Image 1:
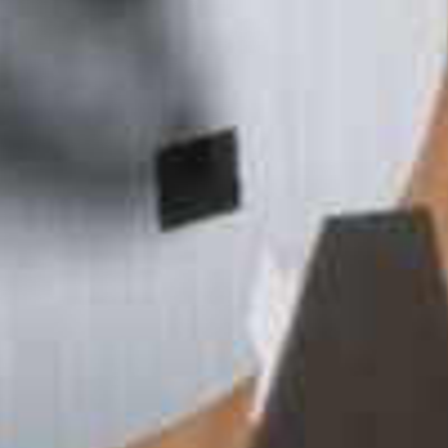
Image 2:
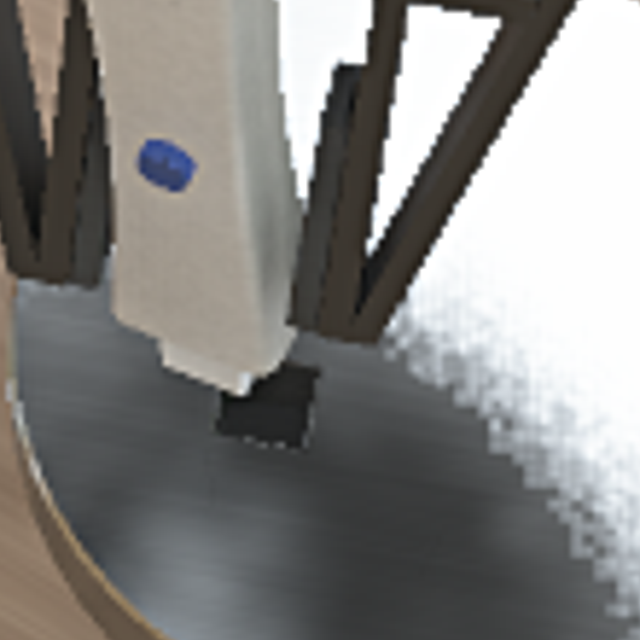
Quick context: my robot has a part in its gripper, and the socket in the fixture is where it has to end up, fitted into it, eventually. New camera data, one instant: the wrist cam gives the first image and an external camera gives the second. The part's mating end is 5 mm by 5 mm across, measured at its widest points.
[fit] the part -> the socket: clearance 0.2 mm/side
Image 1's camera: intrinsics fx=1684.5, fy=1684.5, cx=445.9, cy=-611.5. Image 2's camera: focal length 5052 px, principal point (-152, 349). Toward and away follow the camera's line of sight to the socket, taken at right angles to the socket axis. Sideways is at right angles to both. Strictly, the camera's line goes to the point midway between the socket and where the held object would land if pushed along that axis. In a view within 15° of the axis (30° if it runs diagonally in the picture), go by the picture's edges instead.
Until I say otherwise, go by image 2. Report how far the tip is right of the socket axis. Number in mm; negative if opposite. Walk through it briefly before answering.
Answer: Tip at (222, 347), socket at (267, 400)
Gap along the axis ≈ 10.4 mm
Pushed straight in, it lands at (221, 428)
Its miss has a component of 45.1 px left
Scale that way ≈ 17.11 px/mm
Offset = 45.1 / 17.11 = 2.6 mm
Answer: -2.6
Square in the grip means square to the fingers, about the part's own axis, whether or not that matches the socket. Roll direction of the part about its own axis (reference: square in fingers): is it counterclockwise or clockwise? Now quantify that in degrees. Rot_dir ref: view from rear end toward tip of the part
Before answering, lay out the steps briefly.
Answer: Across its tip, its midline runs from (182, 332) to (262, 363)
Square in the fingers, that would run from (179, 341) to (266, 354)
So it's rolled about 15° clockwise
Answer: clockwise, 15 deg
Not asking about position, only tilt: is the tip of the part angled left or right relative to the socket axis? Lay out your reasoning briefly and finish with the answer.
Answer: Tip at (222, 347)
30 mm back along its center line: (190, 64)
If it were straight, that would be at (227, 84)
The difference has a component of 38.1 px left
At about 19.46 px/mm, that's 38.1 / 19.46 = 2.0 mm
Its rear end leans asin(2.0 / 30) = 4° that way, so its tip points right
Answer: right
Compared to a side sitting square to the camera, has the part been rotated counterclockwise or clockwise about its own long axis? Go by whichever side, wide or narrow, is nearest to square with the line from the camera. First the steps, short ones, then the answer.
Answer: Across its tip, its midline runs from (182, 332) to (262, 363)
Square to the camera, that would run from (178, 352) to (266, 342)
So it's rolled about 32° clockwise
Answer: clockwise
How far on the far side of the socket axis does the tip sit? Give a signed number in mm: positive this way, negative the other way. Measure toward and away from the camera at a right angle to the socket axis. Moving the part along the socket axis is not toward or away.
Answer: -1.9
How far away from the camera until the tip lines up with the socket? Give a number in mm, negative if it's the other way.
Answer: 1.9
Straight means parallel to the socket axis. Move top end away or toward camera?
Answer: toward
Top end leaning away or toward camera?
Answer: away
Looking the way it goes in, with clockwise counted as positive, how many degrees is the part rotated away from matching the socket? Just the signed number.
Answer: +15
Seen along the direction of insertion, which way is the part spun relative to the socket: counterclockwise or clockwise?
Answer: It's spun clockwise.
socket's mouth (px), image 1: (198, 179)
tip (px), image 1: (292, 282)
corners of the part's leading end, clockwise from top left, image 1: (262, 244), (338, 241), (321, 320), (245, 325)
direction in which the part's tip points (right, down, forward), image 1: [-0.43, -0.10, 0.90]
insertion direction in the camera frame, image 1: [-0.45, -0.03, 0.89]
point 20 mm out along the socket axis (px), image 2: (273, 240)
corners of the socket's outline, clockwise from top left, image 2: (231, 352), (320, 368), (303, 448), (213, 432)
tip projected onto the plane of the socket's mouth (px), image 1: (234, 203)
